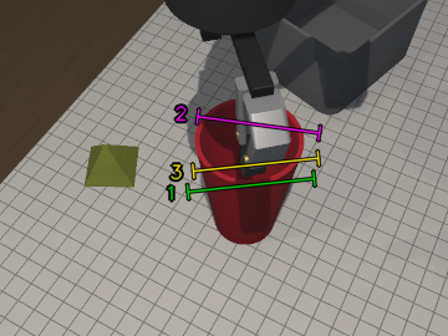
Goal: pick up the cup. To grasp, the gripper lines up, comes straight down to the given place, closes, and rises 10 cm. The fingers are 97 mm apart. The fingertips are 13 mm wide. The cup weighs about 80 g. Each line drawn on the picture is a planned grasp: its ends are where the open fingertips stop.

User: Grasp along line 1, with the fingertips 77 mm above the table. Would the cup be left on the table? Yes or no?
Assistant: No
